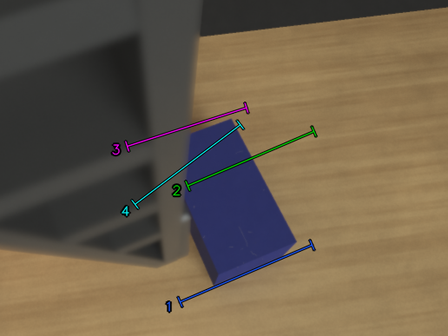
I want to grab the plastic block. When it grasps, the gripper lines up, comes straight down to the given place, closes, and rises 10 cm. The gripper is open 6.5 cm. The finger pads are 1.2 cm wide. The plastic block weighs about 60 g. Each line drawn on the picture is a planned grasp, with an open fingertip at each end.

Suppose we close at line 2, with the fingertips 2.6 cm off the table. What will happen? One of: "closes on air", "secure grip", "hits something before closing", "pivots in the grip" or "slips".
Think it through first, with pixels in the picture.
Open fingertips: (187, 185) and (313, 131)
Way in: a finger hits the plastic block at (189, 195).
Answer: hits something before closing
